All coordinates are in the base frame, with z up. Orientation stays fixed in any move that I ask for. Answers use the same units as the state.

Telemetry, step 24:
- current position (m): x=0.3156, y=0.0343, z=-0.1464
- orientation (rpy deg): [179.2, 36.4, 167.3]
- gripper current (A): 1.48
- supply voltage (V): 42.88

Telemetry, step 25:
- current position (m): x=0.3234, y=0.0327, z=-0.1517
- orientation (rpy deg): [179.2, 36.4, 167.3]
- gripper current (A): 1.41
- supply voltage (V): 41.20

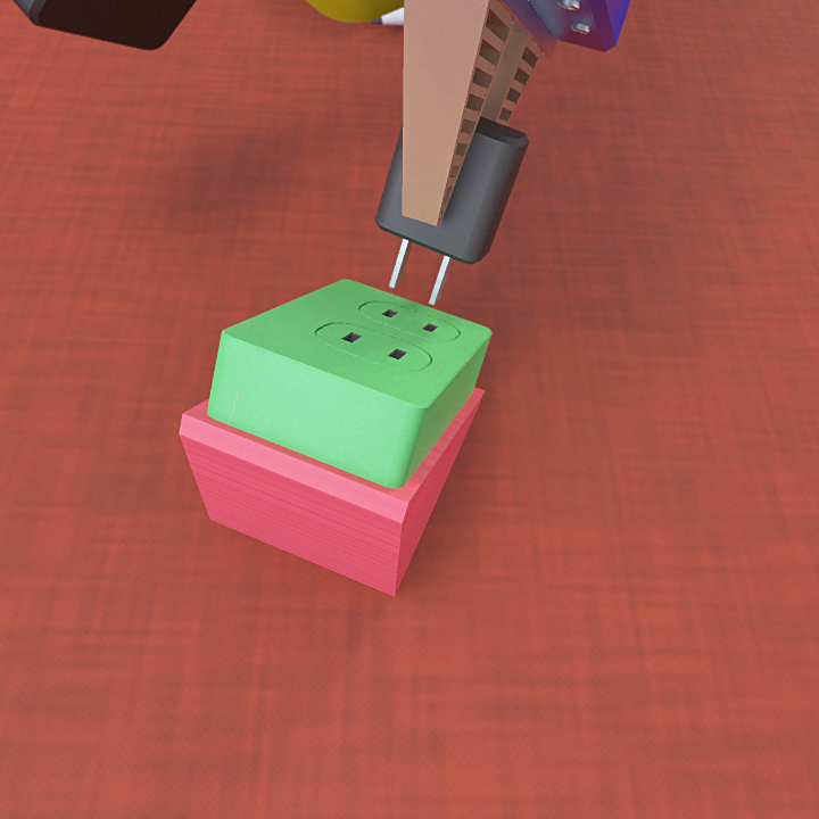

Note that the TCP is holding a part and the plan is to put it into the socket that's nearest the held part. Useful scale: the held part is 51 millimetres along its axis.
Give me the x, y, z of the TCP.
x=0.3234, y=0.0327, z=-0.1517
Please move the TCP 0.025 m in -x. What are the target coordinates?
x=0.2984, y=0.0327, z=-0.1517
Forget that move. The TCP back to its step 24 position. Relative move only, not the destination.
x=-0.0078, y=0.0016, z=0.0053
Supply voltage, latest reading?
41.20 V
